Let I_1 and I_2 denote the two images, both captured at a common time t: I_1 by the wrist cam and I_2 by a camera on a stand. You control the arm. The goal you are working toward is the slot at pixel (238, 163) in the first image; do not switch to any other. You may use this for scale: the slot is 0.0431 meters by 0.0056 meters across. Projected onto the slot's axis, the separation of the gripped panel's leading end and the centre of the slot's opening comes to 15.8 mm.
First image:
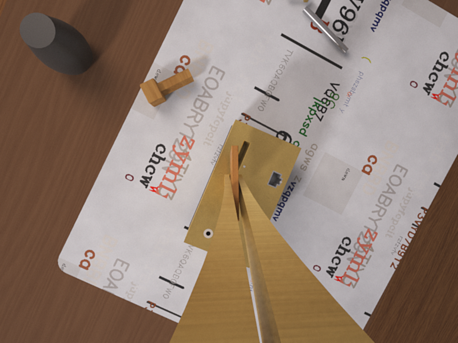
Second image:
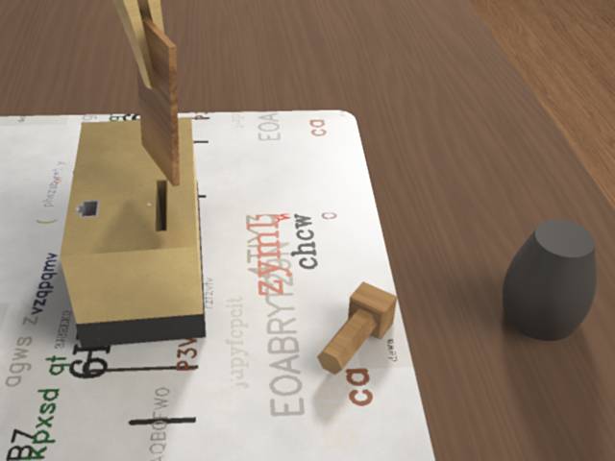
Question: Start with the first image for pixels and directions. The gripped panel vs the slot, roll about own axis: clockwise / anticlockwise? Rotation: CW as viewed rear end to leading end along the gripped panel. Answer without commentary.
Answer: Anticlockwise

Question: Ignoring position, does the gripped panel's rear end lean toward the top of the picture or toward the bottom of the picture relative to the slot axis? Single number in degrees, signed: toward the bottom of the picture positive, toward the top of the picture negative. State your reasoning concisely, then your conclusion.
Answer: Leading end at [232, 178]
50 mm back along its center line: [234, 181]
If it were straight, that would be at [237, 184]
The difference has a component of 3.5 px toward the top of the picture
At about 1.54 px/mm, that's 3.5 / 1.54 = 2.3 mm
Its rear end leans asin(2.3 / 50) = 3° that way, so its leading end points toward the bottom of the picture
=> -3

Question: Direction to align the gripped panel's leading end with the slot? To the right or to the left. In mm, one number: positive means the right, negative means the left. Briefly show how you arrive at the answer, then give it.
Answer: Leading end at [232, 178], slot at [238, 163]
Gap along the axis ≈ 15.8 mm
Pushed straight in, it lands at [231, 176]
Its miss has a component of 6.6 px to the left
Scale that way ≈ 1.11 px/mm
Offset = 6.6 / 1.11 = 5.9 mm
=> 5.9

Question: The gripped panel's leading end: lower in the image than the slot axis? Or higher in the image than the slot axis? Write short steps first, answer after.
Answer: Leading end at [232, 178], slot at [238, 163]
Gap along the axis ≈ 15.8 mm
Pushed straight in, it lands at [231, 176]
Its miss has a component of 12.8 px toward the bottom of the picture
Scale that way ≈ 1.11 px/mm
Offset = 12.8 / 1.11 = 11.5 mm
=> Lower

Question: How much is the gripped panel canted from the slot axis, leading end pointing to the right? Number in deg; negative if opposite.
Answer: 3

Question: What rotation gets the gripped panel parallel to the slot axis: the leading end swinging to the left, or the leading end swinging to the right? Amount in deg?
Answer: Left, 3°
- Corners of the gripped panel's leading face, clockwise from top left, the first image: [230, 153], [234, 153], [234, 202], [230, 202]
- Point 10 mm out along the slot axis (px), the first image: [239, 164]
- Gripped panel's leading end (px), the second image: [160, 164]
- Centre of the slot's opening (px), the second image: [161, 204]
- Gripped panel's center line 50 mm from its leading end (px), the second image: [156, 79]
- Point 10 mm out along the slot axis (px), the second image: [159, 188]
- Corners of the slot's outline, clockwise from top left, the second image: [156, 180], [166, 179], [166, 230], [155, 230]
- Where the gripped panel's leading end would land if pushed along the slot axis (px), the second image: [163, 189]
